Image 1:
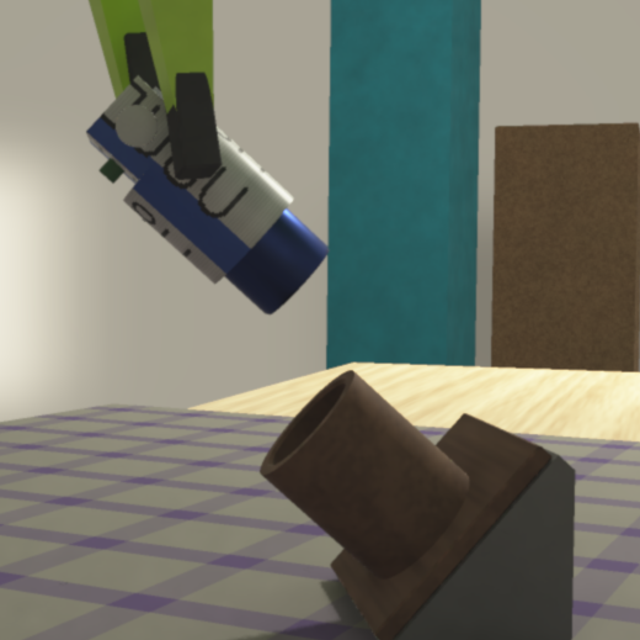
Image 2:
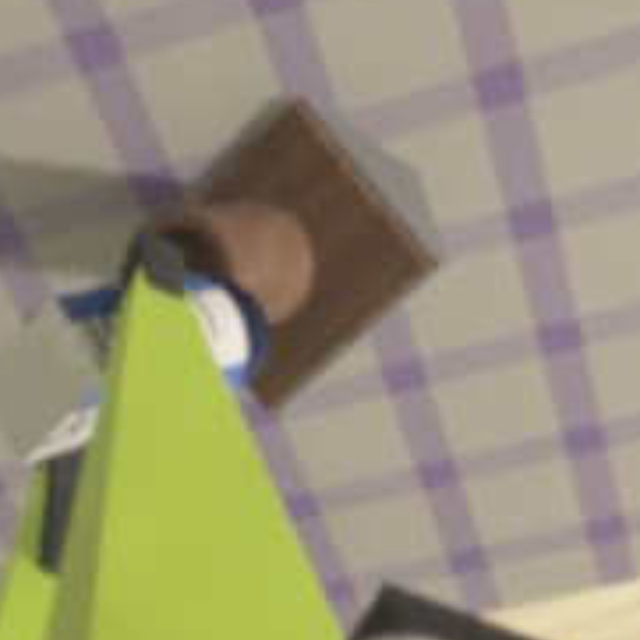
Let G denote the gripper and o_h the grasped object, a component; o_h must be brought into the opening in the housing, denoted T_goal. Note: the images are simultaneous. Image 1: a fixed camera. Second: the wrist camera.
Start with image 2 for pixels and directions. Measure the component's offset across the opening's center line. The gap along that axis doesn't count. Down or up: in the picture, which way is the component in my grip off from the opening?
down
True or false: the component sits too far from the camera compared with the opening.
False
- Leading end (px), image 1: (299, 282)
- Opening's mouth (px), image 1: (306, 421)
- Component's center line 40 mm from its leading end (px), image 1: (150, 145)
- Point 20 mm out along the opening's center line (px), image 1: (229, 352)
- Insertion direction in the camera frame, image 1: [0.73, 0.67, 0.12]
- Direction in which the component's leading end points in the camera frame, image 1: [0.73, 0.67, 0.12]
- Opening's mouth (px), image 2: (177, 277)
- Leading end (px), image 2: (226, 332)
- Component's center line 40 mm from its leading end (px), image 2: (80, 370)
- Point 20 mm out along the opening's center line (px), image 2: (114, 289)
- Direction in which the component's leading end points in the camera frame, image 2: [0.60, -0.01, 0.80]
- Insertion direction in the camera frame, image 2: [0.61, -0.01, 0.80]
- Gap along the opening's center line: 18 mm
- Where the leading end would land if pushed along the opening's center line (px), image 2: (278, 318)
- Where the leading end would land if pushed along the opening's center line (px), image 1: (362, 341)
